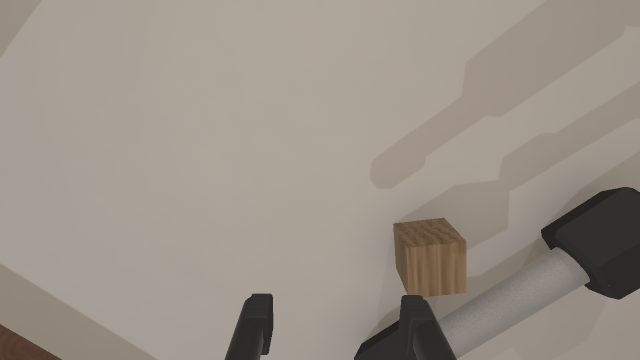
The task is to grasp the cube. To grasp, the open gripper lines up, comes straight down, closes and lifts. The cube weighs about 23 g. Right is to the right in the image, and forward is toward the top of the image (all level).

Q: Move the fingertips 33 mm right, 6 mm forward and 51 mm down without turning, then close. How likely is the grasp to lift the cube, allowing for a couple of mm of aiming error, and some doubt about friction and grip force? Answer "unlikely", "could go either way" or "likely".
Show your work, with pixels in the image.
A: Open fingertips: (336, 248) and (432, 249)
Their height above the table: 13 mm
Way in: a finger hits the cube at (462, 251).
Answer: unlikely

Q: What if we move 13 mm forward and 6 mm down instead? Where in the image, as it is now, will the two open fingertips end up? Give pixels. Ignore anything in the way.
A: (273, 280) and (398, 282)

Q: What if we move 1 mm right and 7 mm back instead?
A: (276, 322) and (401, 324)
